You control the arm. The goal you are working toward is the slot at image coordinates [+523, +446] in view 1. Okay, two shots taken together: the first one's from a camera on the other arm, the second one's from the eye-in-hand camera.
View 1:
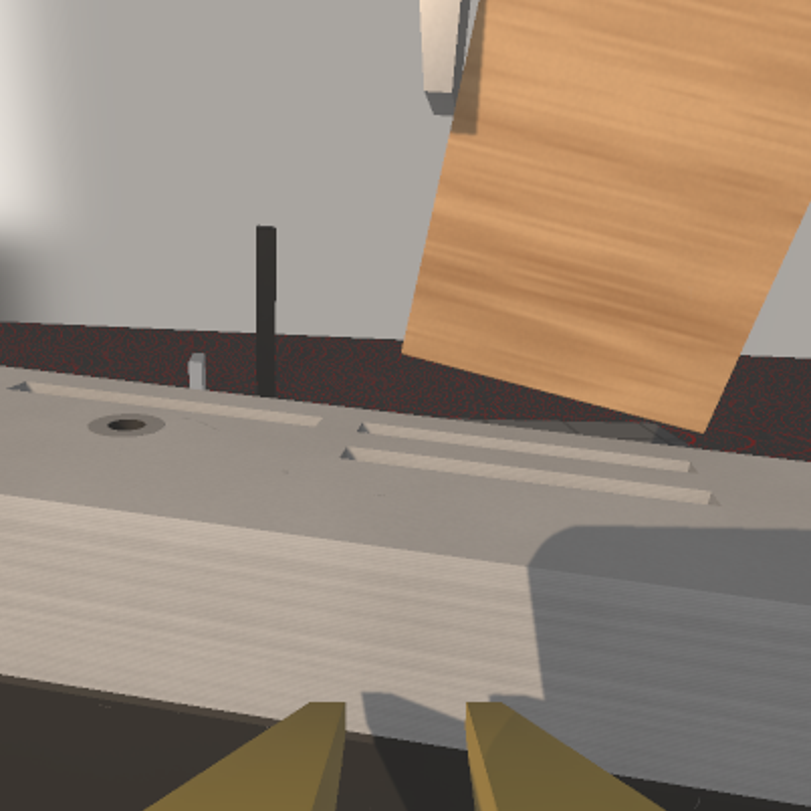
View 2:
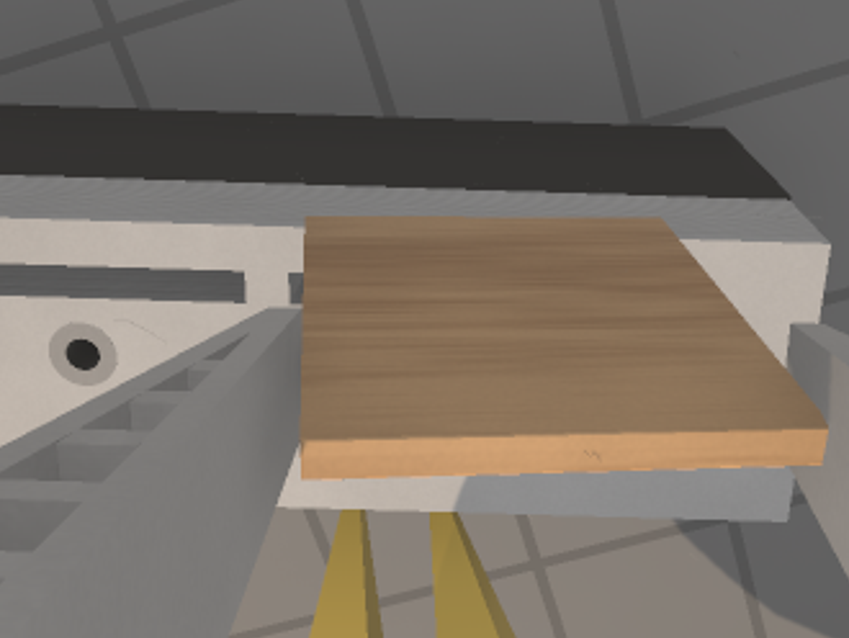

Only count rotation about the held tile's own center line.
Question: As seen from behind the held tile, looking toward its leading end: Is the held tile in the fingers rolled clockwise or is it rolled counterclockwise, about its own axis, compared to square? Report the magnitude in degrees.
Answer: 1° clockwise
